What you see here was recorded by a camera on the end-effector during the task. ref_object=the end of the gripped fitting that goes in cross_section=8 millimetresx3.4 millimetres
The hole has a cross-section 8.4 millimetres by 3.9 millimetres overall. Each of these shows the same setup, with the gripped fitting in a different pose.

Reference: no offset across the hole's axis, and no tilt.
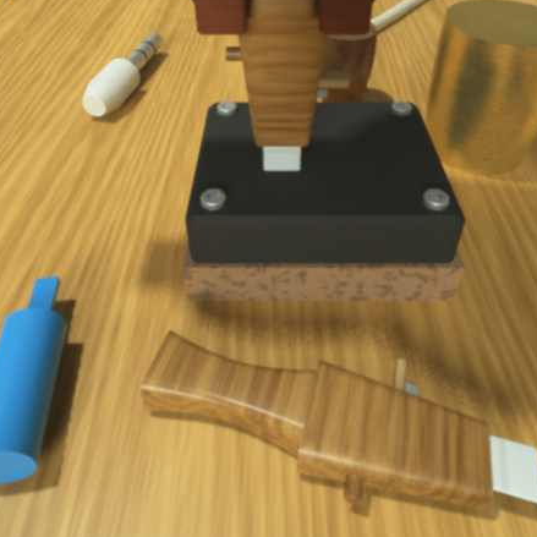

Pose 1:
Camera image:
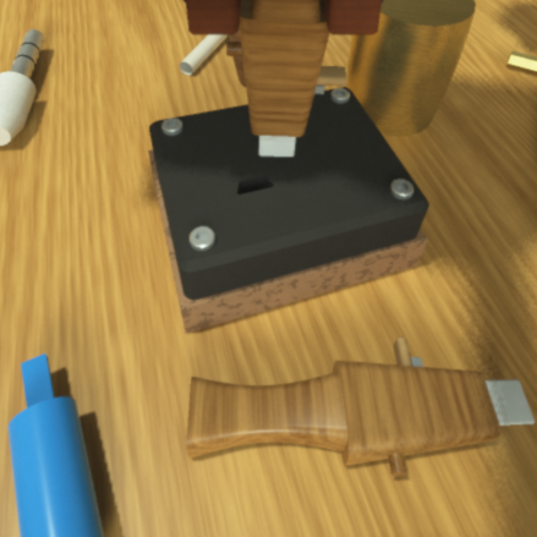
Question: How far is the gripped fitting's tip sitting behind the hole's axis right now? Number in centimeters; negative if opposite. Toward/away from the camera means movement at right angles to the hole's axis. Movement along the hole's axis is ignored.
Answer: 0.7

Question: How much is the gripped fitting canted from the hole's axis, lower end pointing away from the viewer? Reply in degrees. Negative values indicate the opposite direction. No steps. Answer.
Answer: 0

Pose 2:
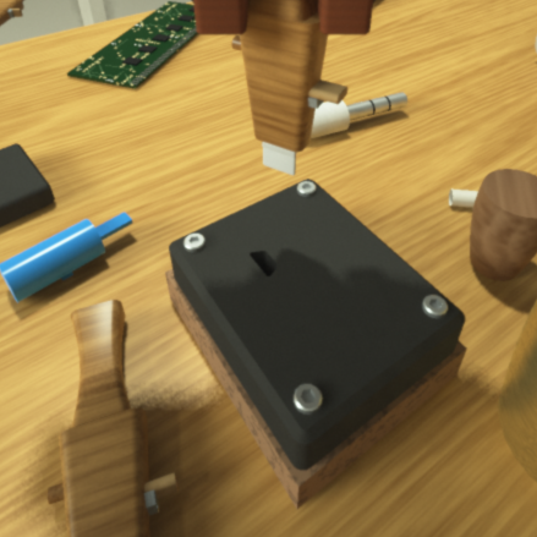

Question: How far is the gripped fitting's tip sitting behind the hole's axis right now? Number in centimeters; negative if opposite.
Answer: 0.8

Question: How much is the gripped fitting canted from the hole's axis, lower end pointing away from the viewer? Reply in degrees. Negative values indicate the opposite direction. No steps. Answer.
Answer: 0

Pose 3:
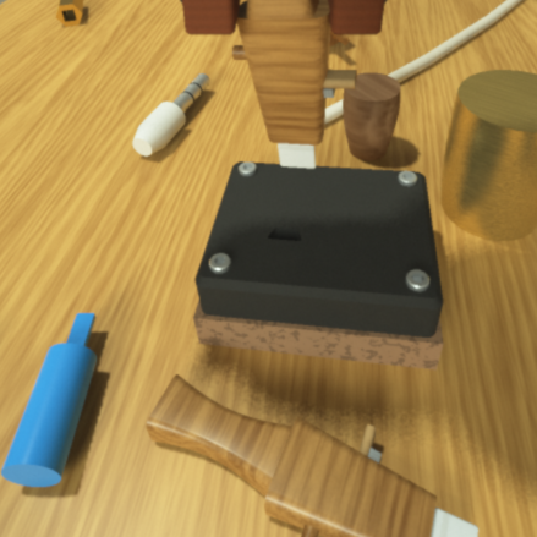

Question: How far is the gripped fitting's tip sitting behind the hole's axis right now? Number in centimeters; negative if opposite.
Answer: 0.0

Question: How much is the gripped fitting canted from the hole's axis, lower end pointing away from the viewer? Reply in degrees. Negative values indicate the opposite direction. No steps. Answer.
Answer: 1

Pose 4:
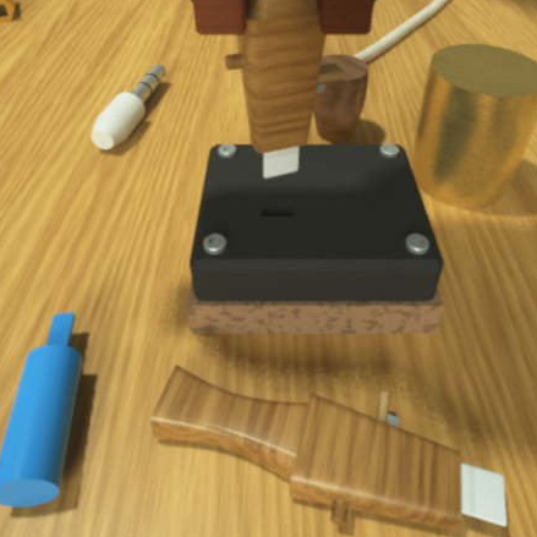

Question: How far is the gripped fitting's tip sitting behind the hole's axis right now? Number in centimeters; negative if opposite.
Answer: -0.3

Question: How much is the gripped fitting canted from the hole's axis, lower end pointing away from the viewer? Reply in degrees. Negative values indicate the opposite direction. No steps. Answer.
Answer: -2

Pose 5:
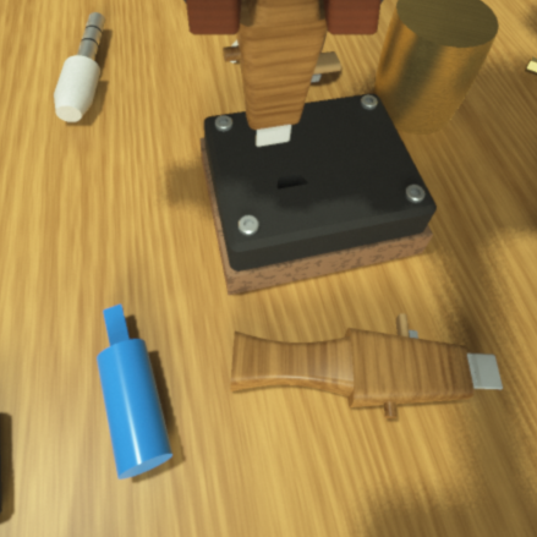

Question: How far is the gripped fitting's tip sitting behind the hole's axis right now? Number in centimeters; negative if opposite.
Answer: -0.3

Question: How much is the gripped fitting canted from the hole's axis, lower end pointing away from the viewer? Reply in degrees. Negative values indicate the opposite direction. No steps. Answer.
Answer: 0

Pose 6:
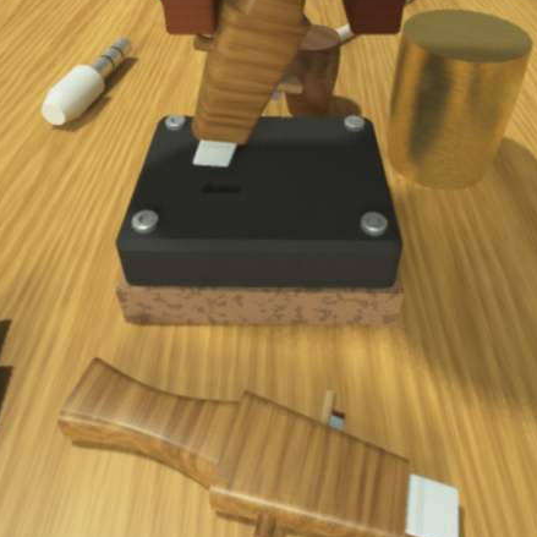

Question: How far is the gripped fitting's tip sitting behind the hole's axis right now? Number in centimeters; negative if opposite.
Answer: 0.4

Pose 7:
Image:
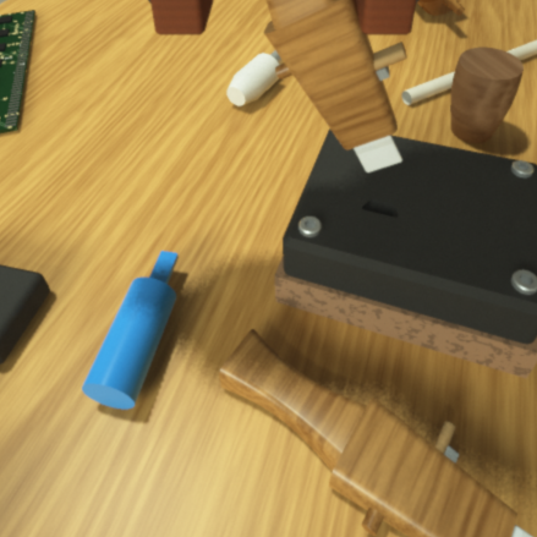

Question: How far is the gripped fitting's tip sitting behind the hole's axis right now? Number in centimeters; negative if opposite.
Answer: -0.3

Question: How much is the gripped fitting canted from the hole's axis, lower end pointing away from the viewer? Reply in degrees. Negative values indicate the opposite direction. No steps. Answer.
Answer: -4
